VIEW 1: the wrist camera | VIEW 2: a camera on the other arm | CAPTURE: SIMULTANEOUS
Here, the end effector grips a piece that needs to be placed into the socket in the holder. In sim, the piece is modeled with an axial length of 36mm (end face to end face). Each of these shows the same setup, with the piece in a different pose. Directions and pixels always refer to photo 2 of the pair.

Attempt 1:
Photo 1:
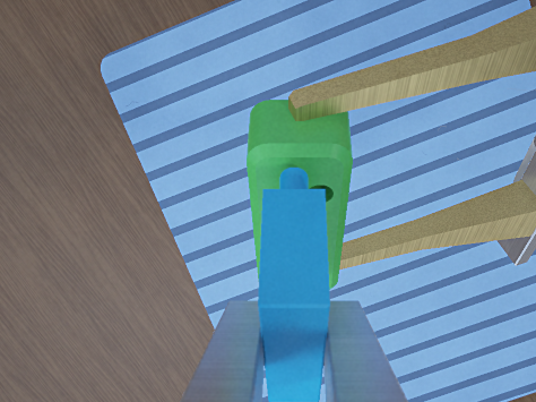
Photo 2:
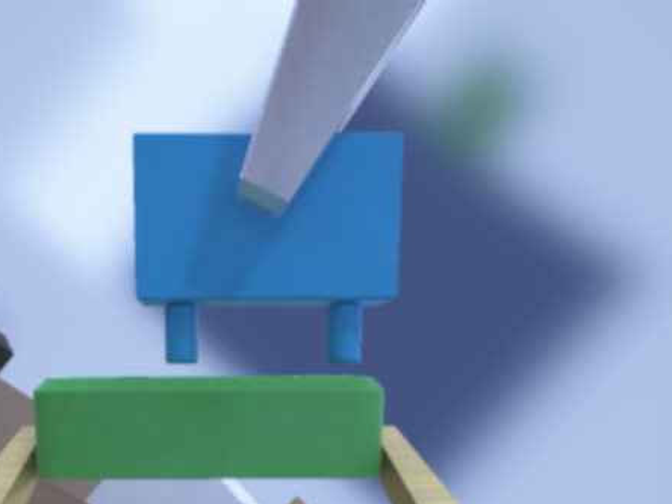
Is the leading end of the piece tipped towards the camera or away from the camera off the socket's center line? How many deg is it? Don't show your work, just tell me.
0°
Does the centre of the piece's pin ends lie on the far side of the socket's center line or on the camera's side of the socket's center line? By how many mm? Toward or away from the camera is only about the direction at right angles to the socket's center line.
6.3 mm to the far side
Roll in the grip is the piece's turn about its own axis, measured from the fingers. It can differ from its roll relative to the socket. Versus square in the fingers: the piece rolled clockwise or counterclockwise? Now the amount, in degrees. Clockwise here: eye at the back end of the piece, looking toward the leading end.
0°

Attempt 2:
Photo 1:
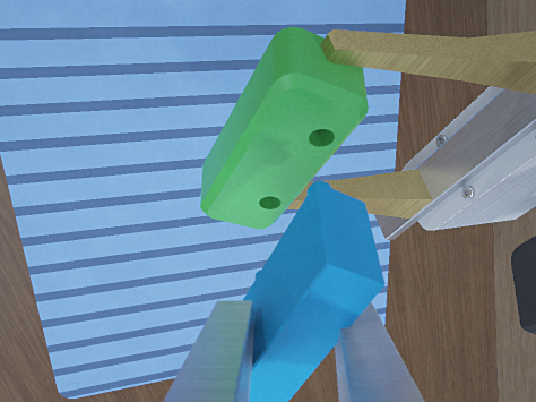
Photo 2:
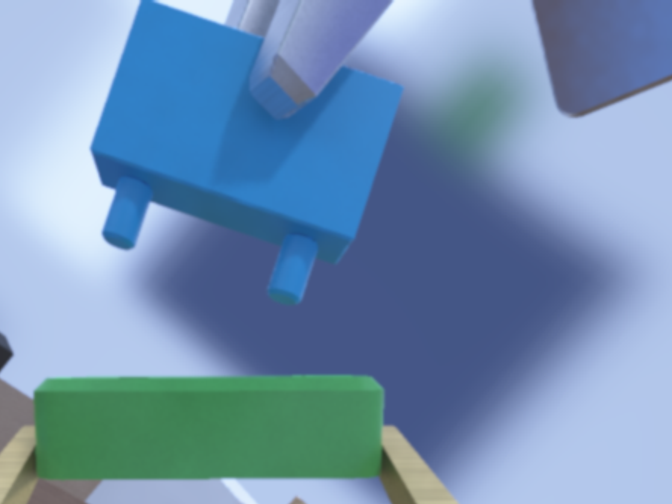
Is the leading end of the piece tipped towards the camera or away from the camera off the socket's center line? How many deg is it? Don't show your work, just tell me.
10° towards
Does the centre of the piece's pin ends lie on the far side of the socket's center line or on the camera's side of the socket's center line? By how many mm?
0.0 mm
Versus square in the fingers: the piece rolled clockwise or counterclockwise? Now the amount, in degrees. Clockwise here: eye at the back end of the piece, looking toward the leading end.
27° clockwise

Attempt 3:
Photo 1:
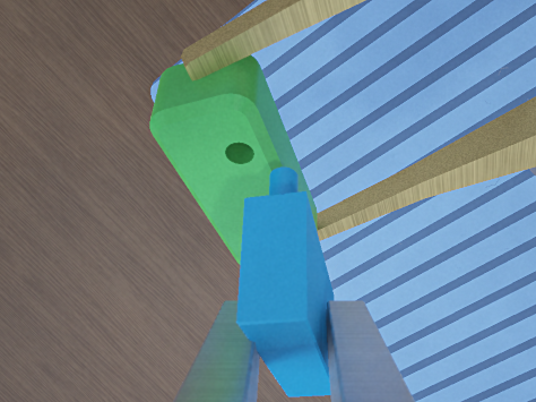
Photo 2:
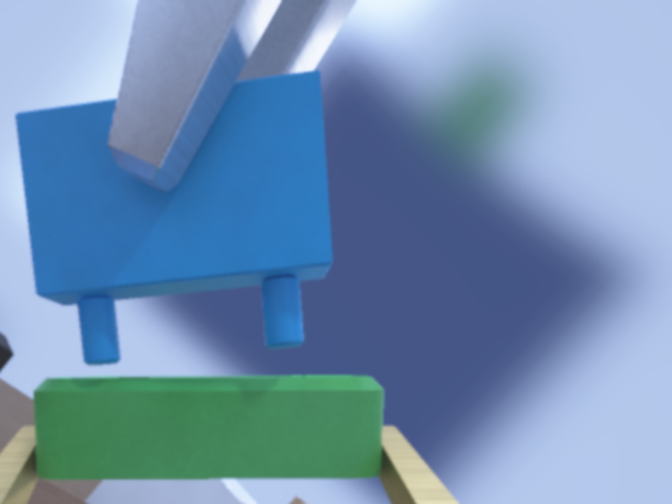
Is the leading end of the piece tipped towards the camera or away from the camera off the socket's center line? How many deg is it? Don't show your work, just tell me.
2° towards
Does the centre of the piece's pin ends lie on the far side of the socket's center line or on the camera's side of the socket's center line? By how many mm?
7.0 mm to the camera's side
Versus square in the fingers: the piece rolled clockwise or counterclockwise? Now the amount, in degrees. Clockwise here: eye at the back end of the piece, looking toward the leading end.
11° counterclockwise

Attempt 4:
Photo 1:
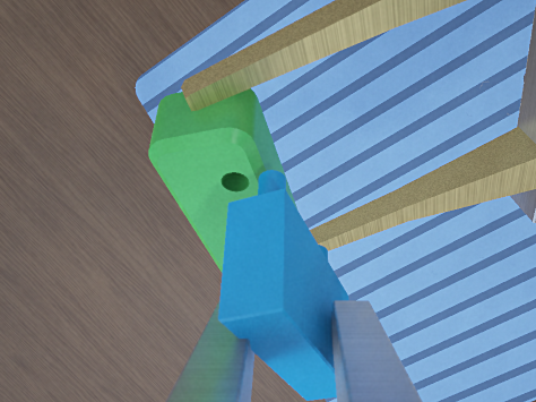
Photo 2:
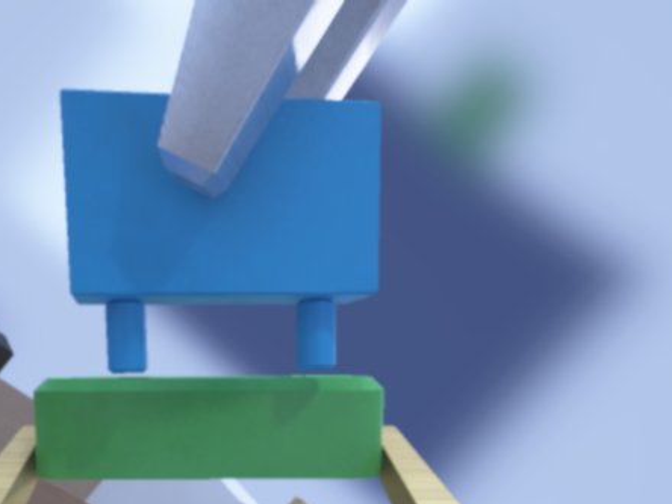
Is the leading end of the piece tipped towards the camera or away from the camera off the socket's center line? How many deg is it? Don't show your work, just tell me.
0°
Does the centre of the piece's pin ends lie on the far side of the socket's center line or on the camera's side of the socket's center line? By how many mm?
10.4 mm to the camera's side
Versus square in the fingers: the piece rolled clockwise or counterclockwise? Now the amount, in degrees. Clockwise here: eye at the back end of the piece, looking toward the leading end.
21° counterclockwise
